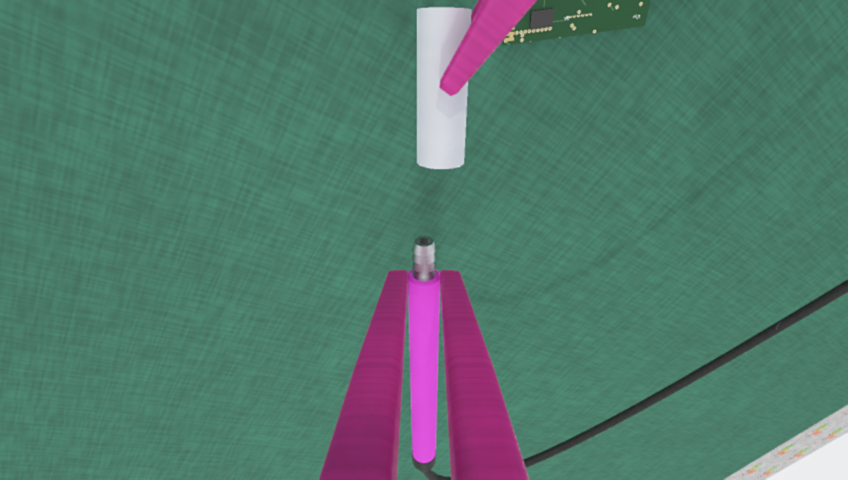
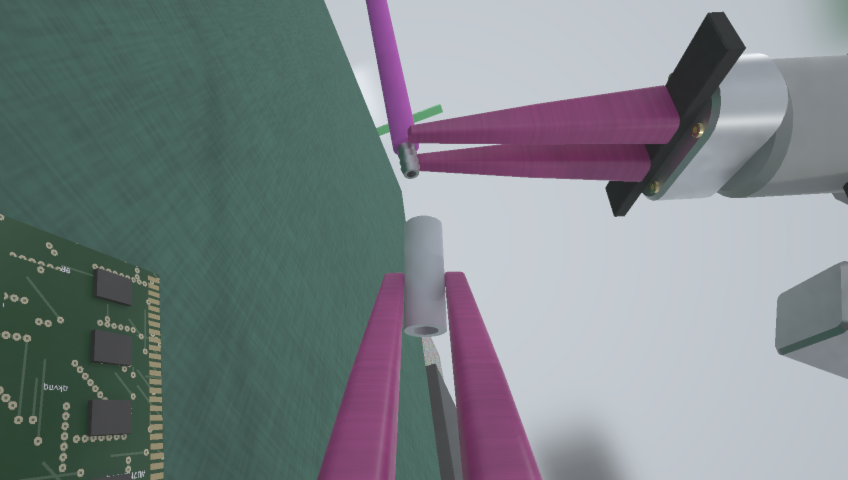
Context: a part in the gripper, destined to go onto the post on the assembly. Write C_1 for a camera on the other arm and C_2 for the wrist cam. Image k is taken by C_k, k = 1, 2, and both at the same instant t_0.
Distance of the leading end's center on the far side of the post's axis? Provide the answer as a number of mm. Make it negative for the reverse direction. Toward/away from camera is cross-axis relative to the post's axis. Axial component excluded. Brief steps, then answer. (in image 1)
Image 1: leading end at (440, 163), post at (423, 241)
Image 2: leading end at (423, 225), post at (411, 174)
Let g be the gap along the axis, d the offset away from image 1's camera, and s the offset to the right in image 1
s ≈ 4.5 mm
In image 1 it looks 21.7 mm out along the axis: 0.83 g + 0.55 d - 0.01 s = 21.7
In image 2 it looks 0.5 mm across the axis (right is positive): -1.0 d + 0.1 s = 0.5
Solving: g = 26.2 mm, d = 0.0 mm
Answer: 0.0

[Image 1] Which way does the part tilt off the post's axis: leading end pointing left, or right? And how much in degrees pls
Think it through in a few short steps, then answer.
Leading end at (440, 163)
30 mm back along its center line: (443, 44)
If it were straight, that would be at (442, 46)
The difference has a component of 0.8 px right
At about 4.1 px/mm, that's 0.8 / 4.1 = 0.2 mm
Its back end leans asin(0.2 / 30) = 0° that way
Answer: 0°

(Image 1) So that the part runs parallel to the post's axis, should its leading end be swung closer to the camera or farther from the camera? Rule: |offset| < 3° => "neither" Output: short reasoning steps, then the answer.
If it were straight, the part would be seen about 67° from end-on
It's seen about 75° from end-on
Its back end leans 75 - 67 = 8° farther from the camera, so its leading end points closer to the camera
Answer: farther

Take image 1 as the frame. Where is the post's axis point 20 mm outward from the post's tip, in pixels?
(423, 182)

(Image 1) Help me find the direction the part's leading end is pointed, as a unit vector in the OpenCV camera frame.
[-0.01, 0.91, 0.42]

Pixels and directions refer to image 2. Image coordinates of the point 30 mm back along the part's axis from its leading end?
(425, 306)

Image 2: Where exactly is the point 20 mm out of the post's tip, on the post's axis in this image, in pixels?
(420, 217)

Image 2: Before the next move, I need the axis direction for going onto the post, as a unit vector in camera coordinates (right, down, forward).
[-0.17, -0.86, 0.48]

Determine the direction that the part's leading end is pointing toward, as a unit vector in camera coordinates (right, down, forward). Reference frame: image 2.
[-0.02, -0.87, 0.49]

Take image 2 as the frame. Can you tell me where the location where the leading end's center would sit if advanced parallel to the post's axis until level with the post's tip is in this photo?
(411, 166)

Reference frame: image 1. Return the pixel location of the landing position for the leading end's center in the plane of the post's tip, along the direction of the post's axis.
(438, 241)
